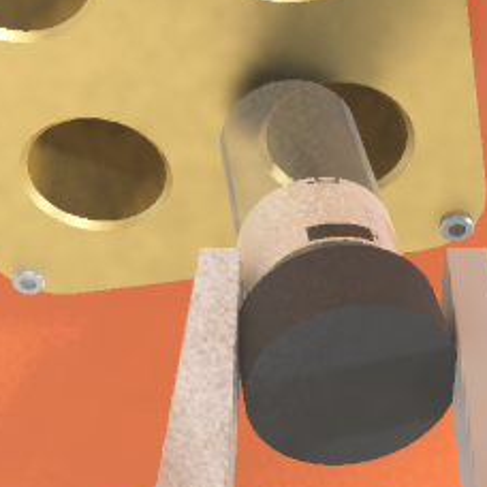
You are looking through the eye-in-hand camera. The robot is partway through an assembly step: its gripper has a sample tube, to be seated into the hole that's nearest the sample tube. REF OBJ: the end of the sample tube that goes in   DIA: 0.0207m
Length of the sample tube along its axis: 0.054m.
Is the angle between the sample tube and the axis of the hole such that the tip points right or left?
Left
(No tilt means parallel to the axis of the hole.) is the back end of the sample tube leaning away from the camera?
no
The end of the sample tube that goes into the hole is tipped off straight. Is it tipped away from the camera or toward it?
away
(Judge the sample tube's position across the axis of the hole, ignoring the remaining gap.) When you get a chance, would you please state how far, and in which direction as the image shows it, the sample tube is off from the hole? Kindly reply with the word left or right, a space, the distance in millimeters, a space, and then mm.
left 8 mm
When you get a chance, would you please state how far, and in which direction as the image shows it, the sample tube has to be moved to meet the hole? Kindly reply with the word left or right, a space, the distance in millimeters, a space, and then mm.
right 8 mm
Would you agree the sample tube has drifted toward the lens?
Yes
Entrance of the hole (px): [336, 143]
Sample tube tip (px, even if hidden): [287, 136]
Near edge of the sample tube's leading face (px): [285, 83]
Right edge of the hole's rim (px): [408, 143]
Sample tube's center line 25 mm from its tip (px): [313, 235]
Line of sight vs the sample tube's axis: 33°
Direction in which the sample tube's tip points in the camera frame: [-0.16, -0.55, 0.82]
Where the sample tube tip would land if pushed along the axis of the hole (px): [287, 123]
